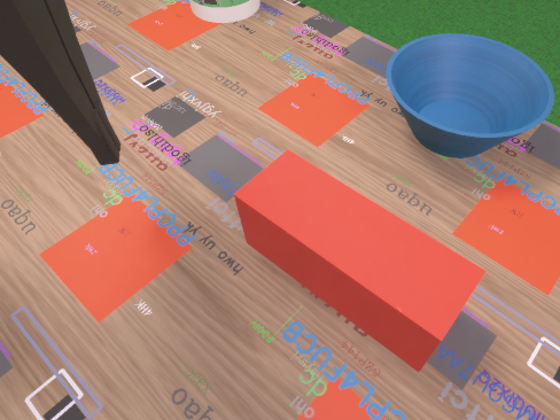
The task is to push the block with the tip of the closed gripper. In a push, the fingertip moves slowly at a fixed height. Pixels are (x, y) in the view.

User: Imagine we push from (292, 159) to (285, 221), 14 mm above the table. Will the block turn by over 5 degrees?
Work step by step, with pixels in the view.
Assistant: In the view, it goes mostly down.
The center of mass is at (349, 255). Projected to the push's height, it's at (348, 264).
The push's line passes left of the center of mass.
Pushing down, left of the center of mass, turns it counterclockwise.
Answer: Yes.
